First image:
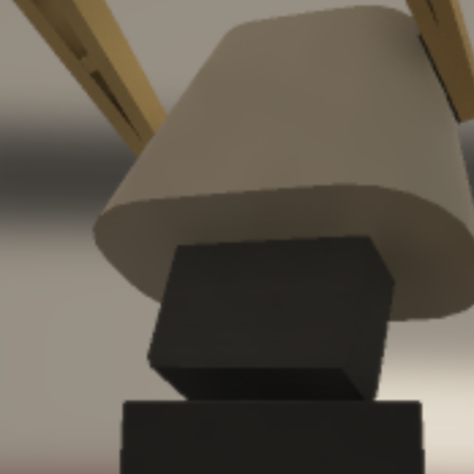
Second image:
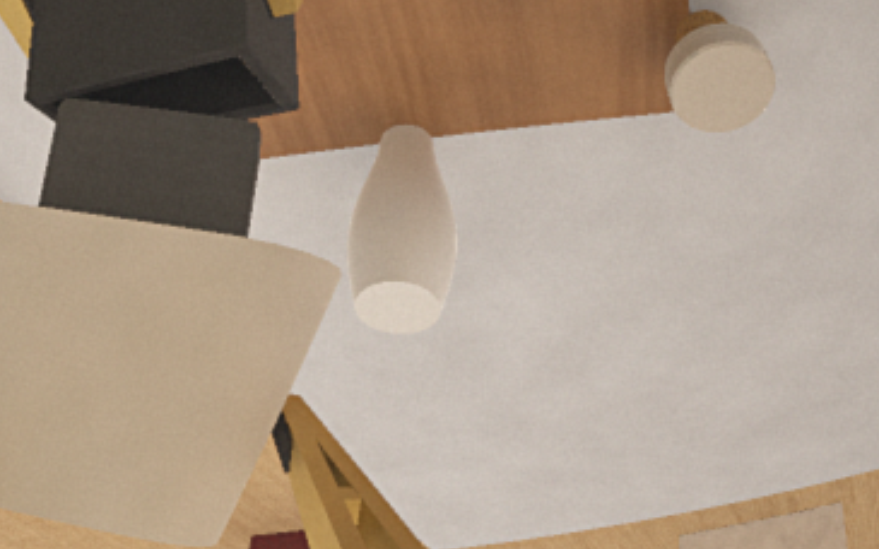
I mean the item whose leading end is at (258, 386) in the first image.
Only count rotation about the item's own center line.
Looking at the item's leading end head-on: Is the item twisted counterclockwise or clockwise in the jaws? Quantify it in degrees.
9° clockwise
